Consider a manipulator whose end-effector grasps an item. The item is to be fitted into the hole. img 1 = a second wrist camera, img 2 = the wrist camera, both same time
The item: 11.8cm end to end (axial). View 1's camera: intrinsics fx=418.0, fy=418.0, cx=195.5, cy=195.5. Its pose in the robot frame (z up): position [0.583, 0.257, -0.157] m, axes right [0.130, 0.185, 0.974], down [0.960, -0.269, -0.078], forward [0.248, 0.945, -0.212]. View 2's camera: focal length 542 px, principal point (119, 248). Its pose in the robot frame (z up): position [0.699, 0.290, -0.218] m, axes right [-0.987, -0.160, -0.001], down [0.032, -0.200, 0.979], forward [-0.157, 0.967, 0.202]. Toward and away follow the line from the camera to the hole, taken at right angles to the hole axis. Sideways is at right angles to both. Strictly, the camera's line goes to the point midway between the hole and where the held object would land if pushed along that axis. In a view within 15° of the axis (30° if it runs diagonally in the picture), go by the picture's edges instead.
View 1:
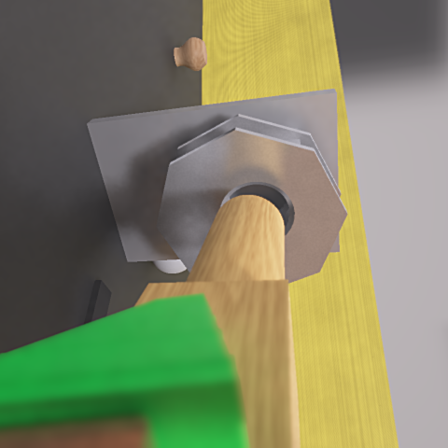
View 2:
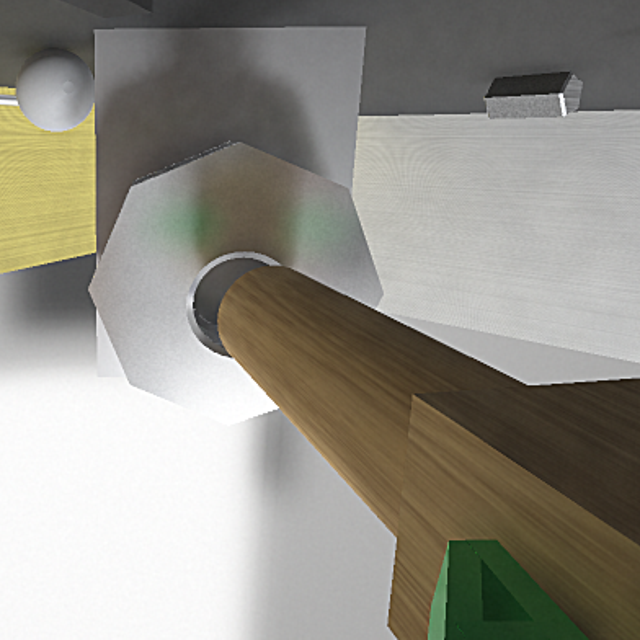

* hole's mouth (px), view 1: (256, 215)
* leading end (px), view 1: (248, 228)
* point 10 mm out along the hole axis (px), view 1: (256, 227)
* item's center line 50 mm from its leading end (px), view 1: (235, 291)
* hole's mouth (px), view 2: (242, 306)
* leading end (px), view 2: (269, 317)
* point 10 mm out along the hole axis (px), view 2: (248, 317)
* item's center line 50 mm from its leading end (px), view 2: (393, 411)
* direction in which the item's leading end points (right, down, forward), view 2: [-0.14, -0.19, 0.97]
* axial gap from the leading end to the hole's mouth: 16.6 mm
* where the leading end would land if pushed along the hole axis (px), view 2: (256, 298)
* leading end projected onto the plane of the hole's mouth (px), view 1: (250, 207)

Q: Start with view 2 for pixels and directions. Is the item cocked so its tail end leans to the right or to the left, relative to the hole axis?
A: right

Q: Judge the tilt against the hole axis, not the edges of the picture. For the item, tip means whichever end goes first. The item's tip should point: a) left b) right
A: b

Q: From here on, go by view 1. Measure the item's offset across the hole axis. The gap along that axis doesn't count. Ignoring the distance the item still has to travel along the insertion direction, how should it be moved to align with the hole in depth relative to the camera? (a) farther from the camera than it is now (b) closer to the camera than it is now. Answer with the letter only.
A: a

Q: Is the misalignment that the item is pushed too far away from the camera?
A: No
